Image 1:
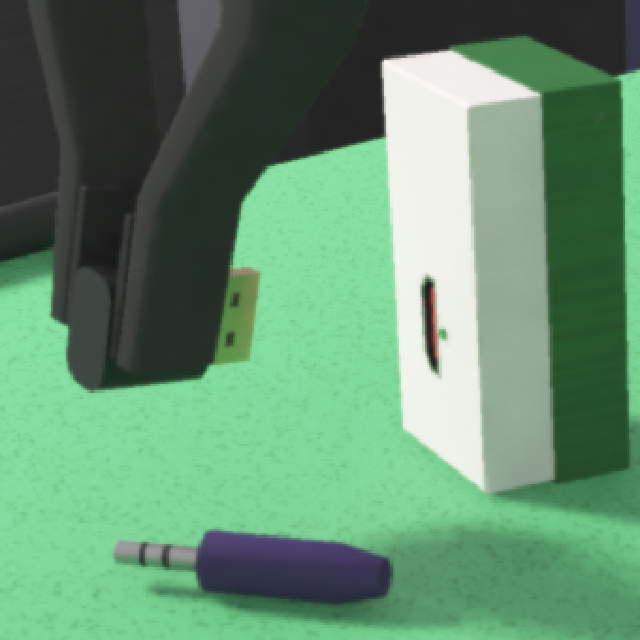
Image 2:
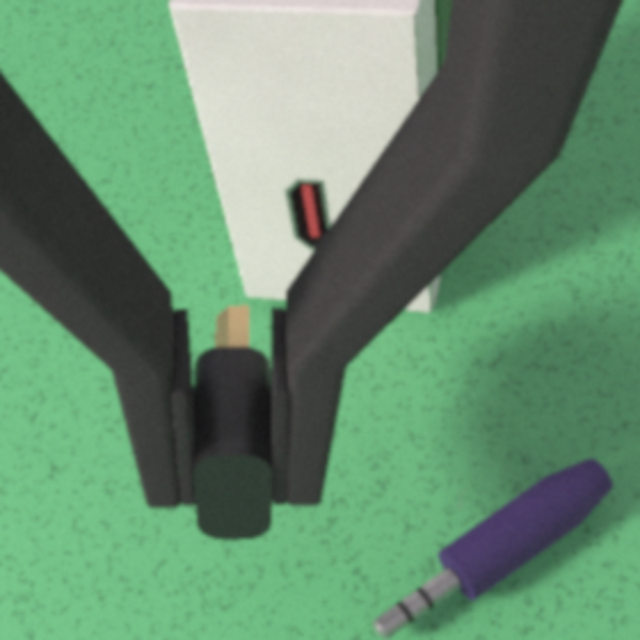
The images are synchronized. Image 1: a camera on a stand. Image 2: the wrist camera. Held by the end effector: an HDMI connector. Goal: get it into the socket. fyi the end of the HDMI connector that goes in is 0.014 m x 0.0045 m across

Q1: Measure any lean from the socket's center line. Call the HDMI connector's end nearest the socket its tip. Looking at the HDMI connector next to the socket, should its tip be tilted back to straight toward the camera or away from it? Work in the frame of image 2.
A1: Its tip should be tilted back toward the camera.
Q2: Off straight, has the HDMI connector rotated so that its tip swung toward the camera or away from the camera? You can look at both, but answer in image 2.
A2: Away from the camera
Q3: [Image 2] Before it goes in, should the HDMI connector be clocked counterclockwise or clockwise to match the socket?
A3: counterclockwise
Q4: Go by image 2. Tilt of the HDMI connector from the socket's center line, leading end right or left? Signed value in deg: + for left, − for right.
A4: 12
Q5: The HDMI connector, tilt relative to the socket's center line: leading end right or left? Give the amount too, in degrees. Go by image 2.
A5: 12 deg left
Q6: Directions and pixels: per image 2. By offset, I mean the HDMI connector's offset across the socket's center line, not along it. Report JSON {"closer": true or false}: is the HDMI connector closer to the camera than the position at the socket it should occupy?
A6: {"closer": true}
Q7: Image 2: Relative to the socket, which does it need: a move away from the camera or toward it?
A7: away
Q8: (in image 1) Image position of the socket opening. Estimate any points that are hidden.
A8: (430, 324)
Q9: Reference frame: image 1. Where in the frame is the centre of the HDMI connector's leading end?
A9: (247, 311)
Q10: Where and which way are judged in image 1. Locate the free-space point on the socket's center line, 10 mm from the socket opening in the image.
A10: (369, 335)
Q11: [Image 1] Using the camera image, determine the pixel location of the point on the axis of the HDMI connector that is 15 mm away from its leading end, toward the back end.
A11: (162, 321)
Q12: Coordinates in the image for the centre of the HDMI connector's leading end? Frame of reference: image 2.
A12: (232, 341)
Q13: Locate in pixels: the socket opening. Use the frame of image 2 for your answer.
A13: (309, 215)
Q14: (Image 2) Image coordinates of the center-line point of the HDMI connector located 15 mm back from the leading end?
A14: (233, 424)
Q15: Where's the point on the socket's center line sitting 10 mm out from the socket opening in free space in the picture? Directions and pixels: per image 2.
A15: (295, 269)
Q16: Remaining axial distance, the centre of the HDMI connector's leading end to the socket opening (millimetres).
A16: 27.3 mm
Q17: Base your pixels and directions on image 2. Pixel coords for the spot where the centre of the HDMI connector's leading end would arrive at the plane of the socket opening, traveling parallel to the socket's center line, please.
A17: (275, 189)
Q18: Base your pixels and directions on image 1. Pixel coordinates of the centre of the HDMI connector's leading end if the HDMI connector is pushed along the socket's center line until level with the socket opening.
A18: (416, 282)
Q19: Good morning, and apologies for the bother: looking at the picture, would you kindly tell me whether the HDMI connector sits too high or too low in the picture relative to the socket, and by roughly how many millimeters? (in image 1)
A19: Too high, by 6.6 mm
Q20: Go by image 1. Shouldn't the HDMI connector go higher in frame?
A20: No
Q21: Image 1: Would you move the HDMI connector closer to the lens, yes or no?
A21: Yes
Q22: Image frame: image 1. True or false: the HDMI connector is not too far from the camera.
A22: False
